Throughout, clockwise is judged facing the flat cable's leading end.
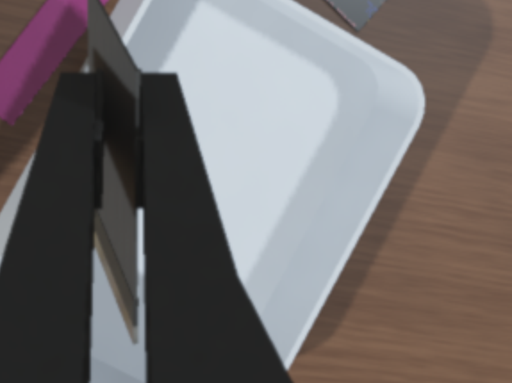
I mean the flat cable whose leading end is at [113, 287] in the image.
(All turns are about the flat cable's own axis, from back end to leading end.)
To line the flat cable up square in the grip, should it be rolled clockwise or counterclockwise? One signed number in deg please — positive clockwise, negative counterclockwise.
-17
